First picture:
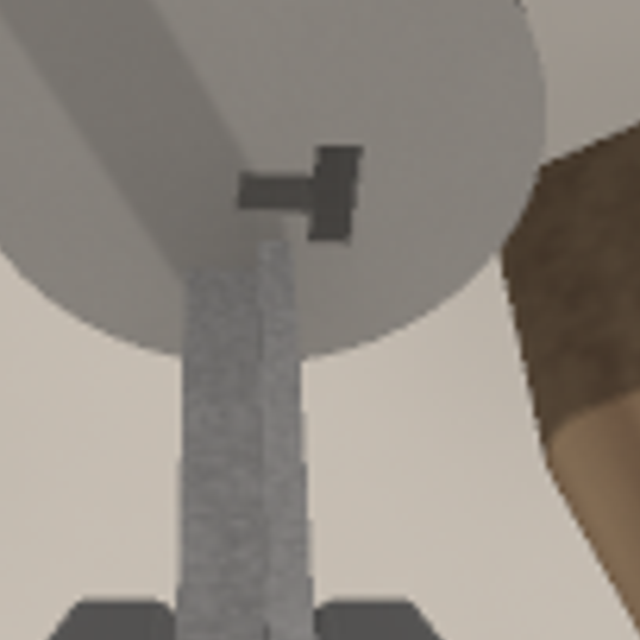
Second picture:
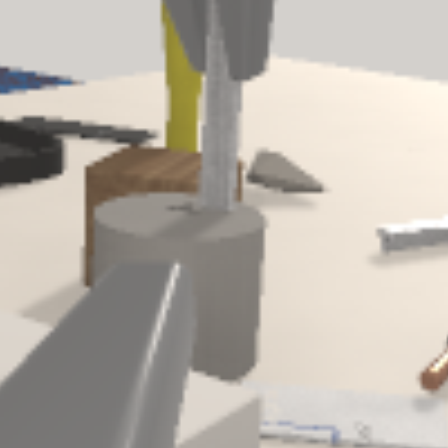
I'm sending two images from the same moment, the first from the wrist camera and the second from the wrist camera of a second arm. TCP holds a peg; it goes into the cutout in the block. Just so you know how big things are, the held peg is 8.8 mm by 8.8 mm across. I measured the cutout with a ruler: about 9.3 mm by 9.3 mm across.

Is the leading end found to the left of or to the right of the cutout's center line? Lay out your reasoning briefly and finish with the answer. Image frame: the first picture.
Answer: Leading end at [238, 278], cutout at [297, 194]
Gap along the axis ≈ 0.2 mm
Pushed straight in, it lands at [238, 277]
Its miss has a component of 63.0 px to the left
Scale that way ≈ 12.08 px/mm
Offset = 63.0 / 12.08 = 5.2 mm
Answer: Left
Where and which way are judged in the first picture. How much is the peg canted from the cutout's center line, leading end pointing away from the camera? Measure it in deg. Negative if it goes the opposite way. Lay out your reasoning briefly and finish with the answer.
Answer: If it were straight, the peg would be seen about 38° from end-on
It's seen about 38° from end-on
Its rear end leans 38 - 38 = 0°
Answer: 0
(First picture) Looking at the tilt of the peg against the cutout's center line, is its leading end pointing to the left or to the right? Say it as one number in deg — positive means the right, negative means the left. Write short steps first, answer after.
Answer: Leading end at [238, 278]
30 mm back along its center line: [242, 544]
If it were straight, that would be at [242, 544]
The difference has a component of 0.0 px to the right
At about 14.28 px/mm, that's 0.0 / 14.28 = 0.0 mm
Its rear end leans asin(0.0 / 30) = 0° that way
Answer: 0
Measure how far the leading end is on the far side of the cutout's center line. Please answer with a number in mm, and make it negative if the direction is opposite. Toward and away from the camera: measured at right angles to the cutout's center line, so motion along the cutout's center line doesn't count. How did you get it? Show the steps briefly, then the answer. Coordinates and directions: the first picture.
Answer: The first picture: leading end at [238, 278], cutout at [297, 194]
The second picture: leading end at [220, 208], cutout at [186, 209]
Let g be the gap along the axis, d the offset away from the first picture's camera, and s the offset to the right in the first picture
s ≈ -5.2 mm
In the first picture it looks 6.7 mm out along the axis: 0.57 g + 0.82 d + 0.03 s = 6.7
In the second picture it looks 0.7 mm out along the axis: 0.96 g + 0.18 d + 0.19 s = 0.7
Solving: g = 0.2 mm, d = 8.2 mm
Answer: 8.2
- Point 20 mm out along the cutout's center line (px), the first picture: [308, 356]
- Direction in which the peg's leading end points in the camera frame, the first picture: [0.00, -0.73, 0.68]
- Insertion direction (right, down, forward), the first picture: [0.00, -0.73, 0.68]
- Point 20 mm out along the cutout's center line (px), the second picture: [190, 139]
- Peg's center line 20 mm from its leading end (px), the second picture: [224, 139]
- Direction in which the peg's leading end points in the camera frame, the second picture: [-0.08, 0.96, 0.25]
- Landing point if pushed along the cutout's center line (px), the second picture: [220, 208]
